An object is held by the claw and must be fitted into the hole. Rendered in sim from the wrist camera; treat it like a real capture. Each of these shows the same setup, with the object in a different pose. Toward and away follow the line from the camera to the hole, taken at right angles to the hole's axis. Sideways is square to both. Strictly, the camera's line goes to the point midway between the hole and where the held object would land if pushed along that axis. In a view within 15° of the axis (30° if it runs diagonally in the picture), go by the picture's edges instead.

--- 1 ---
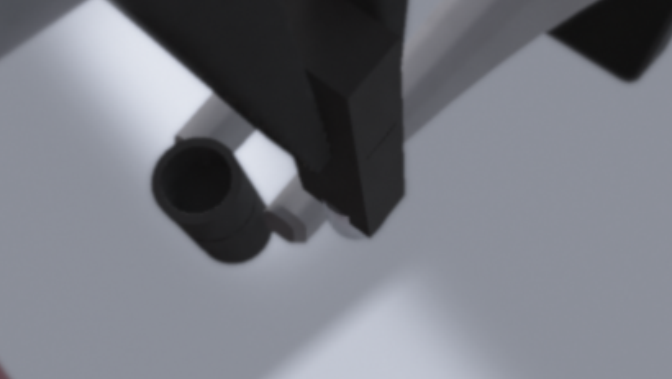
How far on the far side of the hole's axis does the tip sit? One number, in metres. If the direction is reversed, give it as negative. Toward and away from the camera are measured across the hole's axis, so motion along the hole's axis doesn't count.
-0.0148

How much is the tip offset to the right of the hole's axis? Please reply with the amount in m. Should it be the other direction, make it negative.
0.0160
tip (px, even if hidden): x=357, y=211
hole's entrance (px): x=196, y=179
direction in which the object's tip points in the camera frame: [-0.05, 0.31, 0.95]

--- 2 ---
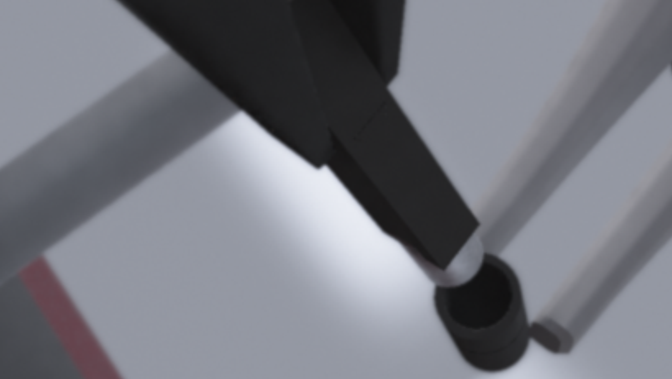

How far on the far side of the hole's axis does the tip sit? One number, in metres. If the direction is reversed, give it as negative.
0.0027

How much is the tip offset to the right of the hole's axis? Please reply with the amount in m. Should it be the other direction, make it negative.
-0.0011
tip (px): x=453, y=258
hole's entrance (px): x=477, y=295
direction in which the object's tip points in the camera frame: [0.33, 0.50, 0.80]

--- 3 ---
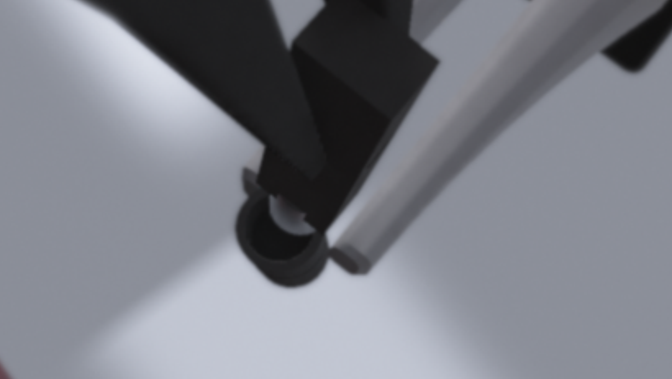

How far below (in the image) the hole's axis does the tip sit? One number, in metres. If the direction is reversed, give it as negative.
-0.0019

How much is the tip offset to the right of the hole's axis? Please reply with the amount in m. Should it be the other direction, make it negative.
0.0032
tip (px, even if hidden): x=300, y=204
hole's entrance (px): x=279, y=227
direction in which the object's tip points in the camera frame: [-0.26, 0.26, 0.93]

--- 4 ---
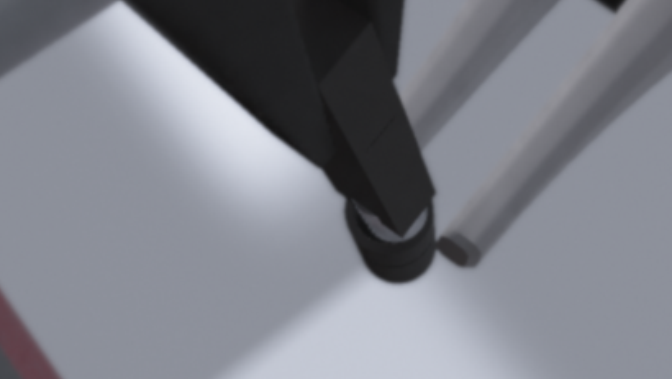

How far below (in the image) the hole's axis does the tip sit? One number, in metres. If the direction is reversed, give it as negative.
0.0010

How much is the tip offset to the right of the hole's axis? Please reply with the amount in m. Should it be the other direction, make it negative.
0.0012
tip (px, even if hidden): x=396, y=212
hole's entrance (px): x=389, y=209
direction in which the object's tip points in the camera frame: [0.10, 0.33, 0.94]

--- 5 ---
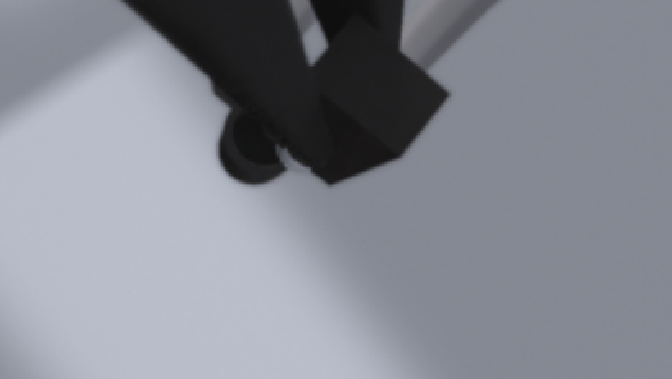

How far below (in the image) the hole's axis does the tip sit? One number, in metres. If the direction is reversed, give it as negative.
0.0026

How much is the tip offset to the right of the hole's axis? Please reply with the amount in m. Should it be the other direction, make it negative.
0.0043
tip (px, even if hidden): x=306, y=144
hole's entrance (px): x=266, y=133
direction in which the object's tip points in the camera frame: [-0.27, 0.05, 0.96]

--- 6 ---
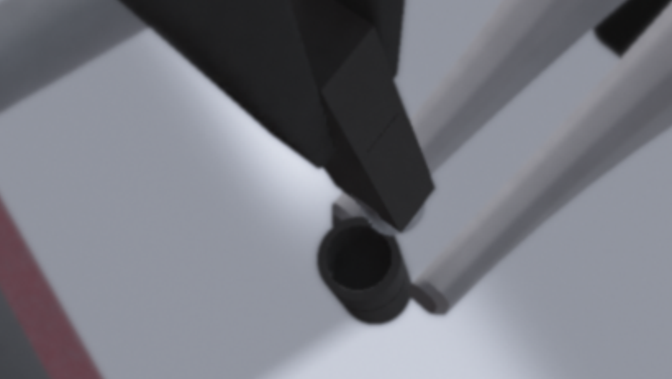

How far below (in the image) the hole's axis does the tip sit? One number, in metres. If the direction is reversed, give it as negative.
-0.0043

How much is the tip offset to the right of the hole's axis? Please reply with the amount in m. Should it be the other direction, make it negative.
0.0060
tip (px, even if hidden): x=395, y=206
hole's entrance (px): x=358, y=257
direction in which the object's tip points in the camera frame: [0.09, 0.31, 0.95]
